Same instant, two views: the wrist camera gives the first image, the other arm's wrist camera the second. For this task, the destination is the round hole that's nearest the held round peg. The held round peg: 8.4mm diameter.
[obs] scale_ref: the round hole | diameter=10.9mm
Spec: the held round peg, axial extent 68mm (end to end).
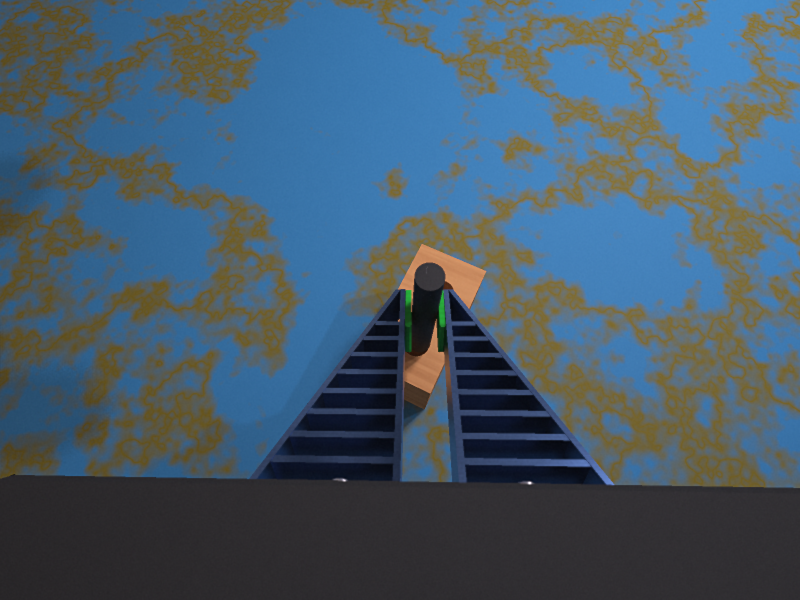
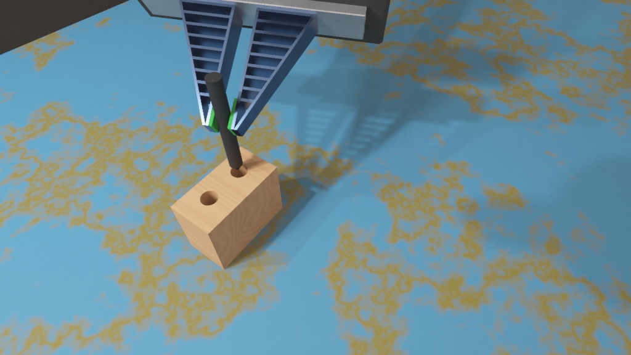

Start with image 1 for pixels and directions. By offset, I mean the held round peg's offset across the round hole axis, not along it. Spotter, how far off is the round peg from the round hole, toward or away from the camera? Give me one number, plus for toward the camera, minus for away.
+0.9 mm
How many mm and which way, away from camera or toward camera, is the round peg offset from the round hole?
0.9 mm toward the camera.
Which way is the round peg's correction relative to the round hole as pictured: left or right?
Left
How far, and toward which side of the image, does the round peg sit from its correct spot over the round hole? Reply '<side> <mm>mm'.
right 1.5mm
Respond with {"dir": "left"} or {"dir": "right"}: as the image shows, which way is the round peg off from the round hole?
{"dir": "right"}
